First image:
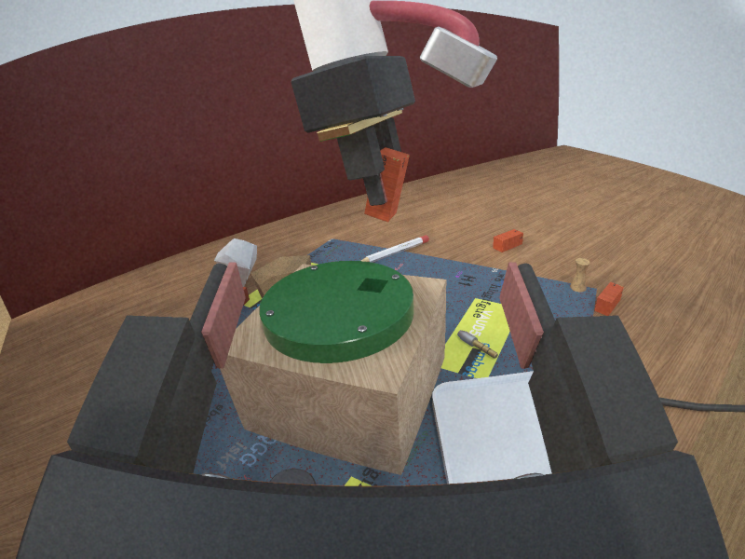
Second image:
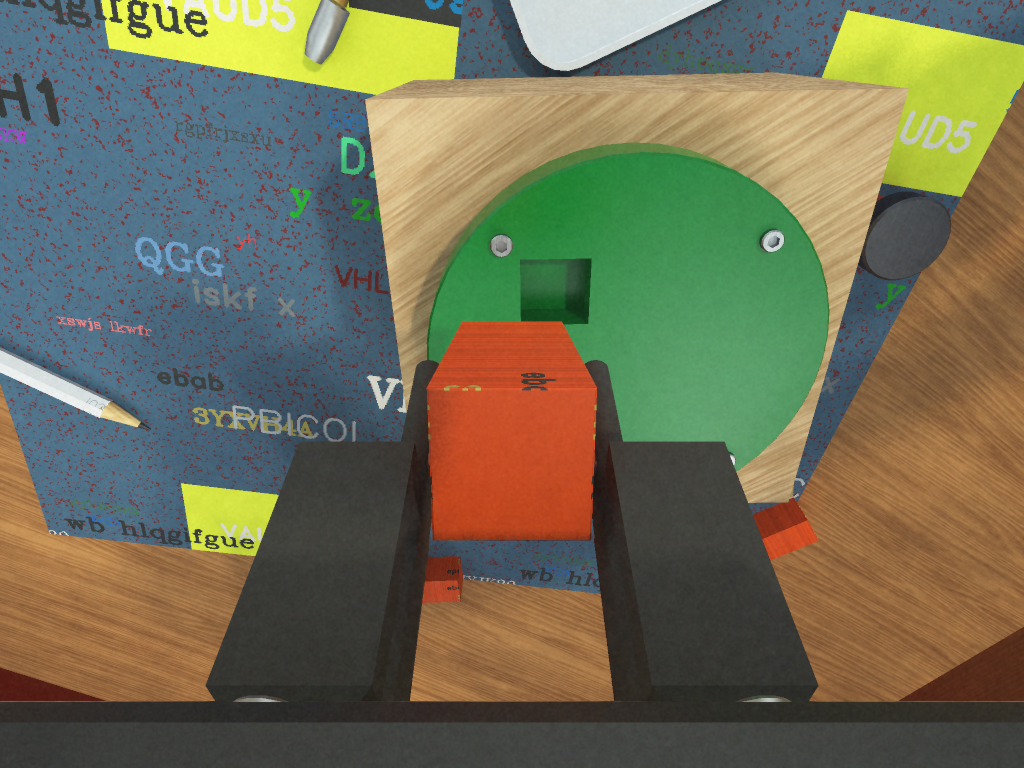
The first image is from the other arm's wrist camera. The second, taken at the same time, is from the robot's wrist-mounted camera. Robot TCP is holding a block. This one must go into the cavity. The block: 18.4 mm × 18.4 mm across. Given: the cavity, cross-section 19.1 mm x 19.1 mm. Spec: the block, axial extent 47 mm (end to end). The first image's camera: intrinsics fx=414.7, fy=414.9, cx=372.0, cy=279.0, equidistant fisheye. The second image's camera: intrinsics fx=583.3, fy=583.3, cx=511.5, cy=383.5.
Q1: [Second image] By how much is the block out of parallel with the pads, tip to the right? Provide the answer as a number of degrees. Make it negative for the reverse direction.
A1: 0

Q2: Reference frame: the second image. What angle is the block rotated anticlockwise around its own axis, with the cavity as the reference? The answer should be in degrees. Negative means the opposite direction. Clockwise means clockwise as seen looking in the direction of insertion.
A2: -1

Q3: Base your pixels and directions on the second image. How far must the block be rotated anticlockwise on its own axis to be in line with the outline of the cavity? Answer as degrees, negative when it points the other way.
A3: +1

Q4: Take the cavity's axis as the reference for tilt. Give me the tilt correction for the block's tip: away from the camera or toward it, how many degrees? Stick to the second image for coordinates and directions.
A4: Toward the camera, 15°

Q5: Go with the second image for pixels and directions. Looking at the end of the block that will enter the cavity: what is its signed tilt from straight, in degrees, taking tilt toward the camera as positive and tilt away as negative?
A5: -15°

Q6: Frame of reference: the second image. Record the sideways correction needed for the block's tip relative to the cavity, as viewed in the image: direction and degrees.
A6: Right, 2°

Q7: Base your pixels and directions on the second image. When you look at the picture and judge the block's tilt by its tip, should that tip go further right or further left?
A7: The tip should go further right.

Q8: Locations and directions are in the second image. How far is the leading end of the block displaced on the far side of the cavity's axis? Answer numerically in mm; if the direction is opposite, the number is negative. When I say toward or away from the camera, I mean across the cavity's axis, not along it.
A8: -7.2

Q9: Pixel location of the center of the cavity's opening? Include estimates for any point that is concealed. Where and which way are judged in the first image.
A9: (372, 285)

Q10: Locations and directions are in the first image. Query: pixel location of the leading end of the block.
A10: (380, 213)

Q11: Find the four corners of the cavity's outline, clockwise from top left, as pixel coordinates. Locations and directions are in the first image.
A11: (365, 277), (388, 280), (380, 293), (356, 290)

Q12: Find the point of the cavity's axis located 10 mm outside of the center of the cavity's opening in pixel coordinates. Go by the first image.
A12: (371, 273)

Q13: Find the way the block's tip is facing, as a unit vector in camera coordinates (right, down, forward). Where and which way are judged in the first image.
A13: [-0.17, 0.81, 0.56]

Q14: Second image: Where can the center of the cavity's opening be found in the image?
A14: (555, 292)

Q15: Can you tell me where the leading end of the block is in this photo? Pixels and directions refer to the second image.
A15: (512, 369)

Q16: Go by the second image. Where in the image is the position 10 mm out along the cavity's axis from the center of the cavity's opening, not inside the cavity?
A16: (557, 307)

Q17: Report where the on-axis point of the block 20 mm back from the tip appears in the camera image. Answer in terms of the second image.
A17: (512, 399)

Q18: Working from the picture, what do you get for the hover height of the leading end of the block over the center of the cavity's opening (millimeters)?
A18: 54.2

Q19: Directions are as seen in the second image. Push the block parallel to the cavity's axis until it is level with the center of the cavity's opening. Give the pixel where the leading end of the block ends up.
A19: (511, 272)

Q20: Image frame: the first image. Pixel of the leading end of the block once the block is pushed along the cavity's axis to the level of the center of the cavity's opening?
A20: (385, 278)
